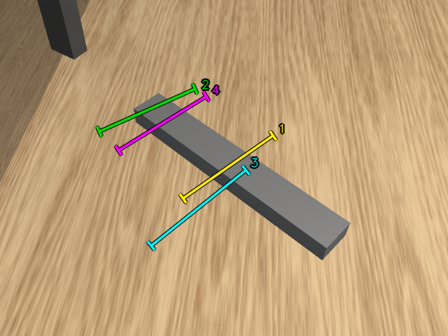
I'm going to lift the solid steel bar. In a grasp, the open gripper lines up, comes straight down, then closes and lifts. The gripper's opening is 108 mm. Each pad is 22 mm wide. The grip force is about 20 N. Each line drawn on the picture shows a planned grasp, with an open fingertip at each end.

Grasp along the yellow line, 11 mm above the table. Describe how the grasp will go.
It's held firmly, and lifts cleanly.
